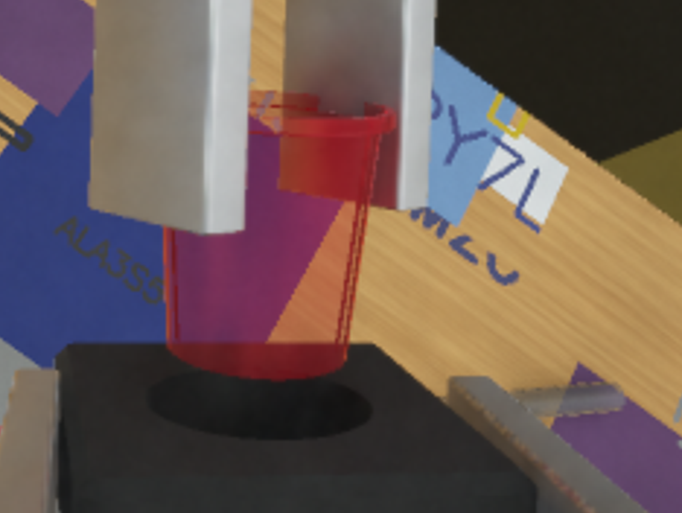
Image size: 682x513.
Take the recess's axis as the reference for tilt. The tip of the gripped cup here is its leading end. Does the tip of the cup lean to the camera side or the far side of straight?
It leans to the far side, by 3°.
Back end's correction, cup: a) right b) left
b
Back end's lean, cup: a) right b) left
a
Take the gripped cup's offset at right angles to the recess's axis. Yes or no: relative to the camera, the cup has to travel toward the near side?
No
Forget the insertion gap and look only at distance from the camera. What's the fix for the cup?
Move it away from the camera.
